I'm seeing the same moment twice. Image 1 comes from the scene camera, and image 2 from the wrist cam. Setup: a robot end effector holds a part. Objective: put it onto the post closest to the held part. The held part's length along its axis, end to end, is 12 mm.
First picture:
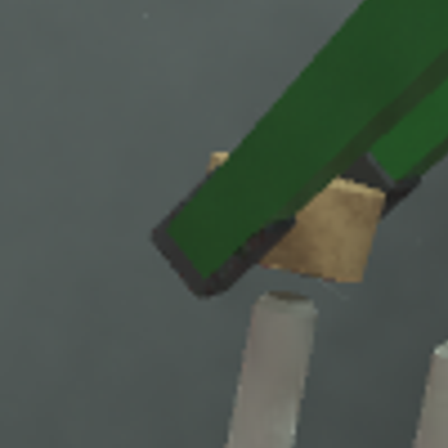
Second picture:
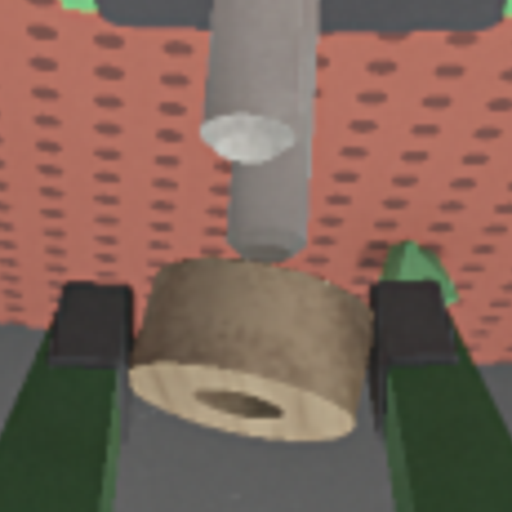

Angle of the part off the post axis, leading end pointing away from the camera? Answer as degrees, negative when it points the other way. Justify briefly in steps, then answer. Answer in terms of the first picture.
If it were straight, the part would be seen about 77° from end-on
It's seen about 85° from end-on
Its back end leans 85 - 77 = 8° farther from the camera, so its leading end points closer to the camera
Answer: -8
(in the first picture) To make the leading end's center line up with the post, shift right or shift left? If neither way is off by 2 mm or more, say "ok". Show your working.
Leading end at (274, 260), post at (288, 296)
Gap along the axis ≈ 4.2 mm
Pushed straight on, it lands at (268, 291)
Its miss has a component of 20.6 px left
Scale that way ≈ 7.95 px/mm
Offset = 20.6 / 7.95 = 2.6 mm
Answer: Right
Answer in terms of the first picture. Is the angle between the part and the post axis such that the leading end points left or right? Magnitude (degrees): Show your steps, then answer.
Leading end at (274, 260)
10 mm back along its center line: (295, 185)
If it were straight, that would be at (289, 185)
The difference has a component of 6.0 px right
At about 7.99 px/mm, that's 6.0 / 7.99 = 0.8 mm
Its back end leans asin(0.8 / 10) = 5° that way, so its leading end points left
Answer: Left, 5°
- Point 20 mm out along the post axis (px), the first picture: (317, 146)
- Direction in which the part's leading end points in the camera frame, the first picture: [-0.21, 0.96, 0.20]
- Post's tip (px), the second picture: (265, 254)
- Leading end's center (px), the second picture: (264, 301)
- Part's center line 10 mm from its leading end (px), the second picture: (242, 390)
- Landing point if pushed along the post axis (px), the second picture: (267, 263)
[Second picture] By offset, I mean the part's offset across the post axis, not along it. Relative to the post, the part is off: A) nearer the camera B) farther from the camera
B
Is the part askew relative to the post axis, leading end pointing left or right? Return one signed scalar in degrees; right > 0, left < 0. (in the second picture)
9
